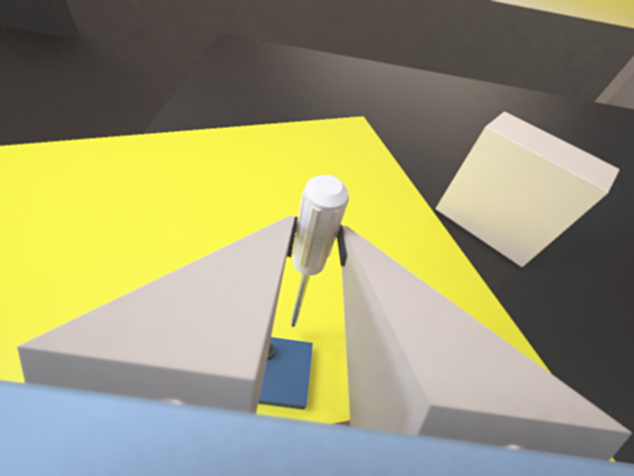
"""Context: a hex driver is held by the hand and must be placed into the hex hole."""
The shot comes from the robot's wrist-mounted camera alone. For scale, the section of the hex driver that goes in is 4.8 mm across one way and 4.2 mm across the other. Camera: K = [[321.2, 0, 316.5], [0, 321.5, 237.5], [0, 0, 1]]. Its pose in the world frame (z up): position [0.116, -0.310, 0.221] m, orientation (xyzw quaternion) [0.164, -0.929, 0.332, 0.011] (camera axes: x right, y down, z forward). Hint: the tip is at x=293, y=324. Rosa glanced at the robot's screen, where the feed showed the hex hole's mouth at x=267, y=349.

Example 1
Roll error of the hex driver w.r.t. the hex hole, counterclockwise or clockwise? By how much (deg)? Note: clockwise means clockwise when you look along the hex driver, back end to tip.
Unclear from this view: probably between 7° clockwise and 23° counterclockwise. A closer look or another angle would help.

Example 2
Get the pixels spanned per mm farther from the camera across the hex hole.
1.6

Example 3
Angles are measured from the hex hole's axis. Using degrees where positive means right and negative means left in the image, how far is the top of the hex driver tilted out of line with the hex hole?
2°

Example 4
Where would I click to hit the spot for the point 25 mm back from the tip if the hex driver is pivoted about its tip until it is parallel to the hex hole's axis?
x=296, y=307

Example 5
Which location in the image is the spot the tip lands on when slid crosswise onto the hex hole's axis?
x=267, y=348

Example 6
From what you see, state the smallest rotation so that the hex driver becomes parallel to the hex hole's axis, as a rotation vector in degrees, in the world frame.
[1, 2, 0]

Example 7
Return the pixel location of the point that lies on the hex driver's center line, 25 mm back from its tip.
x=297, y=308

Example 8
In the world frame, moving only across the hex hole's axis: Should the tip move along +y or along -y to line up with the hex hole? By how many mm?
20.4 mm +y

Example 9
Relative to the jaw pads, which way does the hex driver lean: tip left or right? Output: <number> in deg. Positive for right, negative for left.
0

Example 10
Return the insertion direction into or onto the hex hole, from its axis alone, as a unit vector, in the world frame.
[0.00, 0.00, -1.00]

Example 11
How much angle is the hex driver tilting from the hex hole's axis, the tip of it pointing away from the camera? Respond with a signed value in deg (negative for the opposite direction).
1

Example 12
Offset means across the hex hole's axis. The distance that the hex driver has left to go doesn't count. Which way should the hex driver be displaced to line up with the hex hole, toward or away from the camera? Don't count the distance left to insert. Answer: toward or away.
toward

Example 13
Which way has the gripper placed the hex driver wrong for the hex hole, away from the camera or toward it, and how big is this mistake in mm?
Away from the camera, 17.2 mm.

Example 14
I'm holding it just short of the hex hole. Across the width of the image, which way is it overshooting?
To the right.

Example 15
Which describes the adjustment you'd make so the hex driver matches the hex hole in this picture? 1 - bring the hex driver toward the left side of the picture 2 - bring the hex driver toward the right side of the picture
1

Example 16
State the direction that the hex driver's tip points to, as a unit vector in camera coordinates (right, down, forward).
[-0.16, 0.59, 0.79]
